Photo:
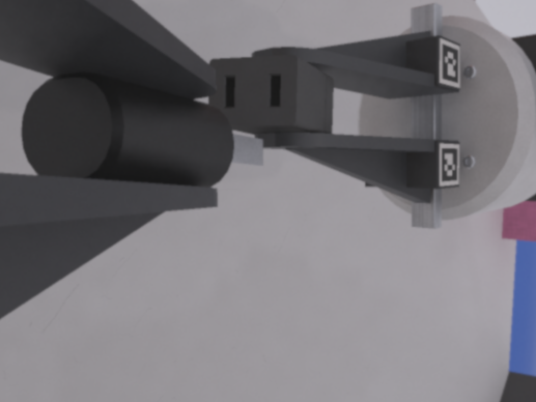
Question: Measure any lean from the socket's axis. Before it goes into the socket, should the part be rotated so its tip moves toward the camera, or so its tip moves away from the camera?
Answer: It should be rotated so its tip moves away from the camera.
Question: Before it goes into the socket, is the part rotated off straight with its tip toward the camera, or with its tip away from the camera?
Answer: It's rotated with its tip toward the camera.
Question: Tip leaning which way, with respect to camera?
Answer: Toward the camera.
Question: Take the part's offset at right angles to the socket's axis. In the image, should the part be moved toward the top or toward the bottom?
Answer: Top
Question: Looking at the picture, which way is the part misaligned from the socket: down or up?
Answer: Down
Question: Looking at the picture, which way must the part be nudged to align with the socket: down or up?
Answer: Up
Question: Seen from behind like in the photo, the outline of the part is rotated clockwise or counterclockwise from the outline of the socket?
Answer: counterclockwise
